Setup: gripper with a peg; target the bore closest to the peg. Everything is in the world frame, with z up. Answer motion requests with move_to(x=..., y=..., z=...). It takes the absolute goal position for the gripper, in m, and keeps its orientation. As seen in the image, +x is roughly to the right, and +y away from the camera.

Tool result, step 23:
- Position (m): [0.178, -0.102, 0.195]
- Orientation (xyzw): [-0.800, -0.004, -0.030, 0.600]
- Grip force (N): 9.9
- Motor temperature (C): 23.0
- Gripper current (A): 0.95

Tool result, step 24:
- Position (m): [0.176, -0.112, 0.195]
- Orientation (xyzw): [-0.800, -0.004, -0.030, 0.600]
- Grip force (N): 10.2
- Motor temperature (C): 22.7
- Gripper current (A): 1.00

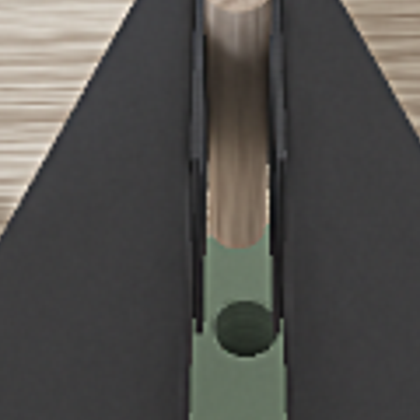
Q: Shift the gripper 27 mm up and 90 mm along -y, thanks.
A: move_to(x=0.176, y=-0.202, z=0.222)

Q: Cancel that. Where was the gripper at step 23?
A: [0.178, -0.102, 0.195]

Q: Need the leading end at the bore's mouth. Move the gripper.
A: move_to(x=0.177, y=-0.115, z=0.181)
